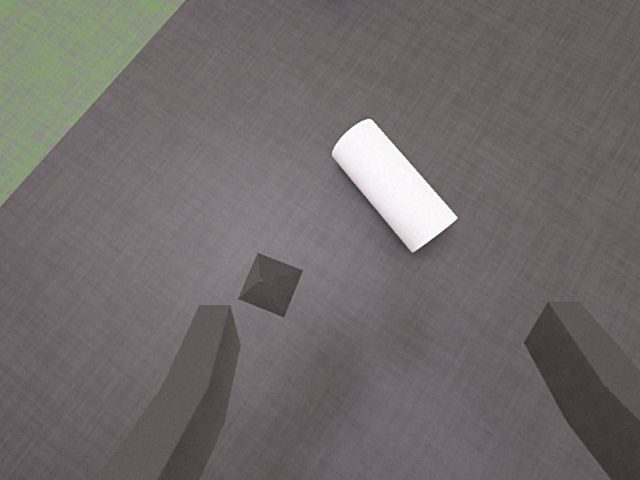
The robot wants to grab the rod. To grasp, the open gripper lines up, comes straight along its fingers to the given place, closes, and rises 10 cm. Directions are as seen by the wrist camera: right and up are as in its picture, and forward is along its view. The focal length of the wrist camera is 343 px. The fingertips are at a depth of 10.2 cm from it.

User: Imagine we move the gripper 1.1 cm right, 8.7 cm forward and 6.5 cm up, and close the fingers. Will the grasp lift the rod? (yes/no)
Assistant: no

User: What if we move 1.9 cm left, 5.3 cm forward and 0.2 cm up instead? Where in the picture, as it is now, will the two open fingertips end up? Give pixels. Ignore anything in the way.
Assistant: (223, 291) and (419, 289)

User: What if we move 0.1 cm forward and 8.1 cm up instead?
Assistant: (236, 56) and (533, 51)
